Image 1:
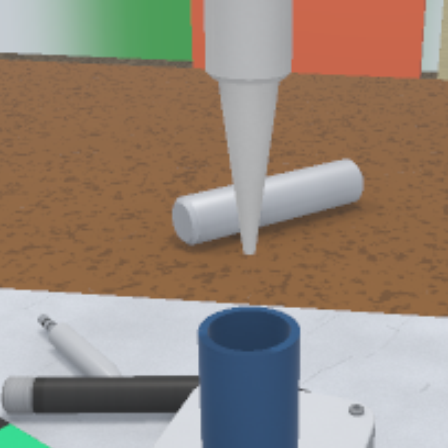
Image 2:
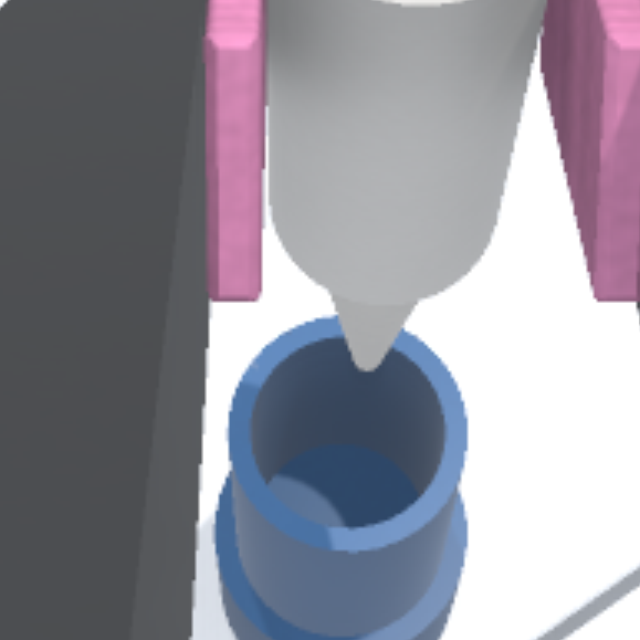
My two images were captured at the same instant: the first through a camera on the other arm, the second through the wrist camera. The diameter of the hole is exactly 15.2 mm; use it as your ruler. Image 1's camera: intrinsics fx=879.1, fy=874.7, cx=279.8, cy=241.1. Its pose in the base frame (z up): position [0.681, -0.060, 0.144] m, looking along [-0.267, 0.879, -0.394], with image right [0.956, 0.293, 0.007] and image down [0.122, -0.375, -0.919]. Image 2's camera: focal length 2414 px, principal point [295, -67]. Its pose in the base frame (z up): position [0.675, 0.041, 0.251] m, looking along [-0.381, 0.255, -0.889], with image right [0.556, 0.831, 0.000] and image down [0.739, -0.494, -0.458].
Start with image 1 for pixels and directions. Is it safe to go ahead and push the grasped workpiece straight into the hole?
Yes. It's lined up and straight, so slide it straight in.

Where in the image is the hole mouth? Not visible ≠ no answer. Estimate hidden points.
[249, 329]

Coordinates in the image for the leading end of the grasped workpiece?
[249, 252]

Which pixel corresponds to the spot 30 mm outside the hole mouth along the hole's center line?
[247, 173]

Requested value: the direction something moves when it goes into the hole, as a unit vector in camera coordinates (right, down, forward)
[-0.01, 0.92, 0.39]

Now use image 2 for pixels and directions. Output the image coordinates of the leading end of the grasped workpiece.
[367, 357]

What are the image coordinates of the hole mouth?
[347, 430]

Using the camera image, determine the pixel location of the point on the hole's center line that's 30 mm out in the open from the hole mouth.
[356, 306]

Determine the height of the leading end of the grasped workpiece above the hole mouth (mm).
14.7

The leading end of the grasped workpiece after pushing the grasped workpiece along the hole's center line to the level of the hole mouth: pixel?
[362, 414]

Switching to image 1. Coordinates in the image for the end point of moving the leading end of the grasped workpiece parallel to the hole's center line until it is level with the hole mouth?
[249, 325]
